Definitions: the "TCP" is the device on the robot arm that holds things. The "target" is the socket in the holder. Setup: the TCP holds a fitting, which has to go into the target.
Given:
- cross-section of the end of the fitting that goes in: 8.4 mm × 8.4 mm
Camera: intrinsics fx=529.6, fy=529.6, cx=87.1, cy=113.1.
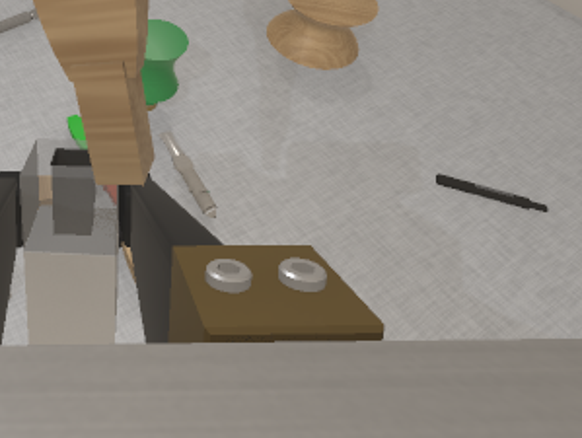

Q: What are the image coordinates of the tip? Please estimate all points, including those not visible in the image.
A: (126, 172)
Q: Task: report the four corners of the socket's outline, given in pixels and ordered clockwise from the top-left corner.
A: (57, 148), (94, 149), (91, 166), (51, 164)
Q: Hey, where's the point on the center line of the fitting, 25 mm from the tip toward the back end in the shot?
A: (99, 33)
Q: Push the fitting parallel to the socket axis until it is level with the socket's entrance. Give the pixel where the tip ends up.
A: (125, 230)
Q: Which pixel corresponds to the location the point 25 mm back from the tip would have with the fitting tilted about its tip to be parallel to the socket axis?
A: (129, 28)
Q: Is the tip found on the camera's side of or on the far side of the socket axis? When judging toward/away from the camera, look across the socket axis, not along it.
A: Camera's side
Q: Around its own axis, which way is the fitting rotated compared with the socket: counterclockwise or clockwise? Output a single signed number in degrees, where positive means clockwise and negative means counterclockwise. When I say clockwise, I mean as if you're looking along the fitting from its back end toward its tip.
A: 14
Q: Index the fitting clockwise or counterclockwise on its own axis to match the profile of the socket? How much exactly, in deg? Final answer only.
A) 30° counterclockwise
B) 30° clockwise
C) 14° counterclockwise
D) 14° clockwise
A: C
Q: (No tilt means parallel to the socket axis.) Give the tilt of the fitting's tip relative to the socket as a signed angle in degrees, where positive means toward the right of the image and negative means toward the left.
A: +11°
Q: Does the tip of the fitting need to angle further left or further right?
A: Further left
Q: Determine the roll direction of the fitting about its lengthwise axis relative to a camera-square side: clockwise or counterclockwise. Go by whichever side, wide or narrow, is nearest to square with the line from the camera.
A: Clockwise
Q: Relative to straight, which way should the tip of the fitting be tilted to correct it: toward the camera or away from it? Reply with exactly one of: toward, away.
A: toward
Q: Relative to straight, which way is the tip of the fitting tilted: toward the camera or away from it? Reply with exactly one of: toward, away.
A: away
